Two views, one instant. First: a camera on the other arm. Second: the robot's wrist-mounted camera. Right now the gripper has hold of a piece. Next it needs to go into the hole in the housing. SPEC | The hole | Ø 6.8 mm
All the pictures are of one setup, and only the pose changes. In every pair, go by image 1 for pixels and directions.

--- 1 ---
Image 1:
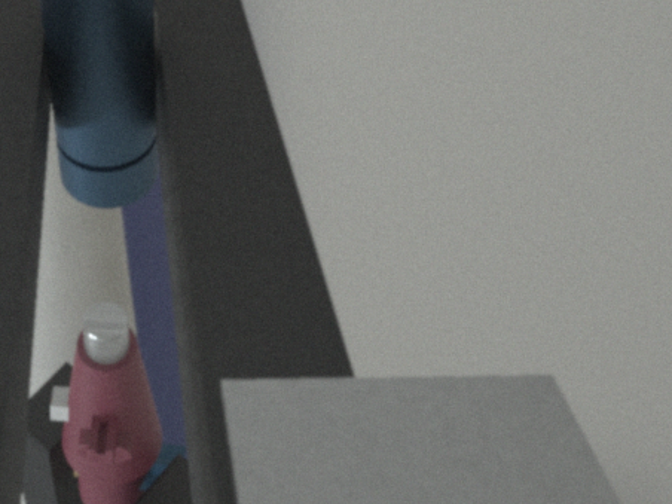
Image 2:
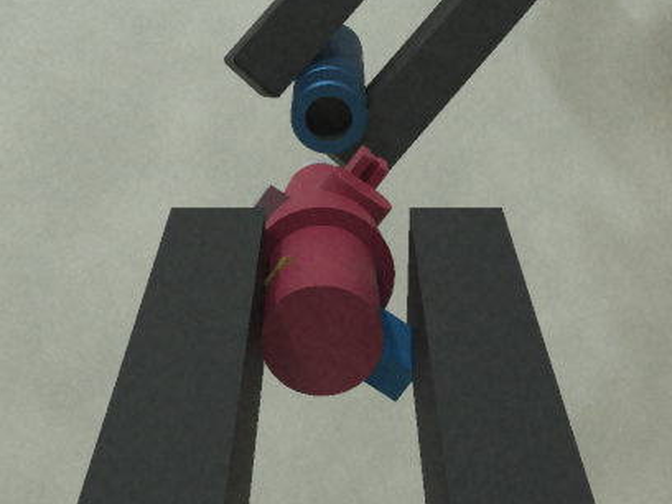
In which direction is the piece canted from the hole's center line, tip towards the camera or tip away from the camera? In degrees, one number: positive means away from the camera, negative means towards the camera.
+2.2
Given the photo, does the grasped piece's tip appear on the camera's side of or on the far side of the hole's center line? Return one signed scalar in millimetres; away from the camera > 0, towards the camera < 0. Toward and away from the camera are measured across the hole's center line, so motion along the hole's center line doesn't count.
-0.7
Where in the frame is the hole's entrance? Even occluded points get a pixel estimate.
(109, 171)
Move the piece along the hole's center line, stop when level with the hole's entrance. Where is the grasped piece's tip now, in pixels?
(92, 177)

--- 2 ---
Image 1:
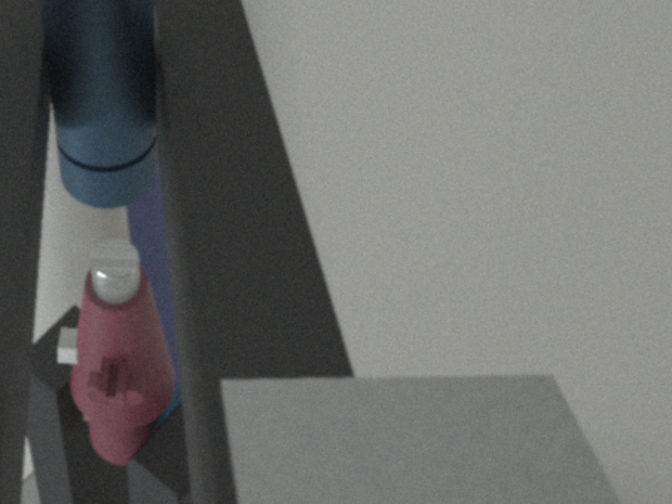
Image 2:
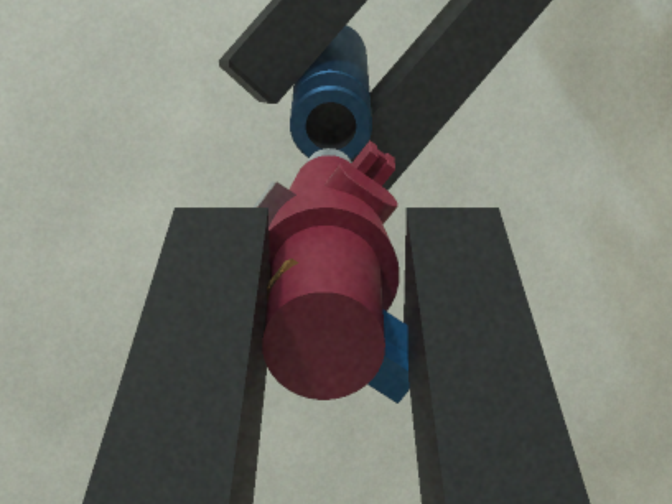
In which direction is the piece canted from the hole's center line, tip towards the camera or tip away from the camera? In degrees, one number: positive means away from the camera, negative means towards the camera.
-0.2
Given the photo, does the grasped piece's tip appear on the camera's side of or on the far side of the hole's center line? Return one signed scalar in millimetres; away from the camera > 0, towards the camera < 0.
+0.1
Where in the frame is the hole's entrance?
(109, 171)
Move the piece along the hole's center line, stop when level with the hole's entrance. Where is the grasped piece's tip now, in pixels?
(108, 170)

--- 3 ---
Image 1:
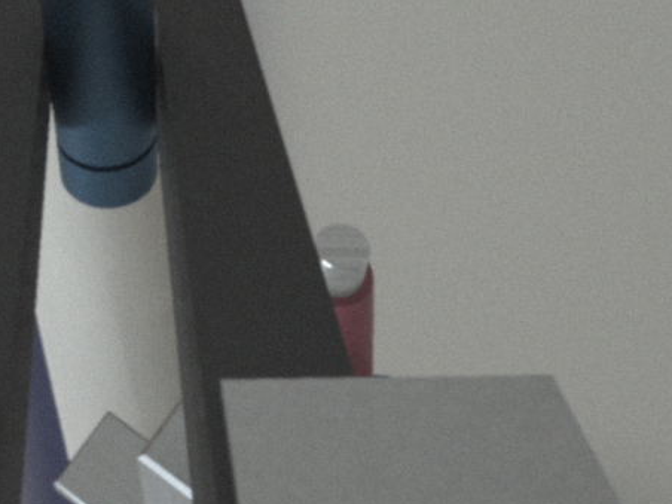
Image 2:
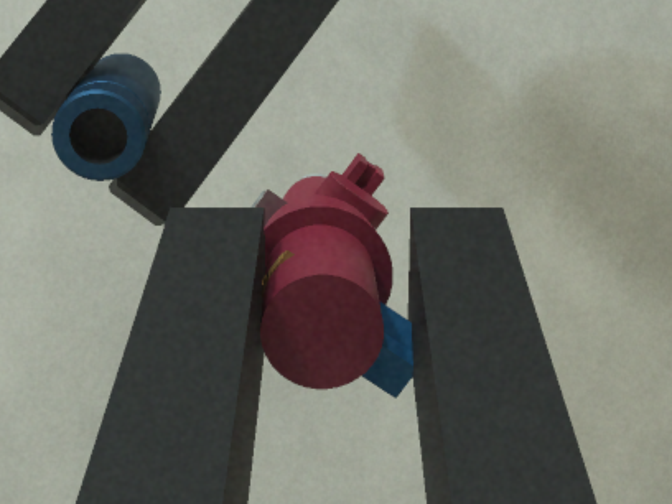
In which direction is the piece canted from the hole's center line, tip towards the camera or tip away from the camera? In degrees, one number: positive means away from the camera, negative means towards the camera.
-3.4
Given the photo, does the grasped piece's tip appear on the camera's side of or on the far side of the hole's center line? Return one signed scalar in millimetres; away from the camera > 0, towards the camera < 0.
-7.4
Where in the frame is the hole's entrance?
(109, 171)
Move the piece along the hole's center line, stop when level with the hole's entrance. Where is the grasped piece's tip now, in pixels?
(343, 238)
